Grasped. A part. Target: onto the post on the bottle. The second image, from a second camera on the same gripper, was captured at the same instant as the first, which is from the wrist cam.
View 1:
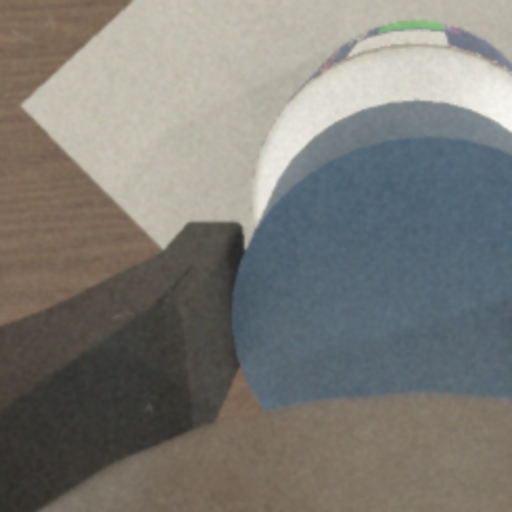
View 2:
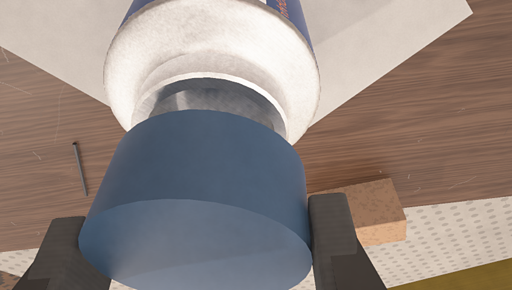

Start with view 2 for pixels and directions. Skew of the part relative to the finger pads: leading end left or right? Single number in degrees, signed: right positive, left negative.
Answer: +3

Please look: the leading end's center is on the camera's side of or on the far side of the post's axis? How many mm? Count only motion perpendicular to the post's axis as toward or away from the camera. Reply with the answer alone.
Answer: far side, 4 mm

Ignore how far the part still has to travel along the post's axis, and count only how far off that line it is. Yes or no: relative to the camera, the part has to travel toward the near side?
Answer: Yes

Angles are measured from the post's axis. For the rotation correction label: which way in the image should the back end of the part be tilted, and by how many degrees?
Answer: Right, 3°

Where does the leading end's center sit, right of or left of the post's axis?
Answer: right

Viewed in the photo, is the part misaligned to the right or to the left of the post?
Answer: Right

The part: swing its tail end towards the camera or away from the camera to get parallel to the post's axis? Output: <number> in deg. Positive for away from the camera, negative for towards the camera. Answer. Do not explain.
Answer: -1
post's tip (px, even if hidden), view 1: (415, 245)
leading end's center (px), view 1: (415, 251)
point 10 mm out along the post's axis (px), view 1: (415, 268)
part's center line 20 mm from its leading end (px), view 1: (423, 308)
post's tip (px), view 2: (211, 140)
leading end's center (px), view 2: (211, 179)
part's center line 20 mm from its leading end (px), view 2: (200, 247)
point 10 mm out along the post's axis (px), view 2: (209, 166)
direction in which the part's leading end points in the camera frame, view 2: [0.03, -0.73, 0.69]
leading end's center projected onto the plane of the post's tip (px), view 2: (213, 148)
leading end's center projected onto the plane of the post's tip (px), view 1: (416, 226)
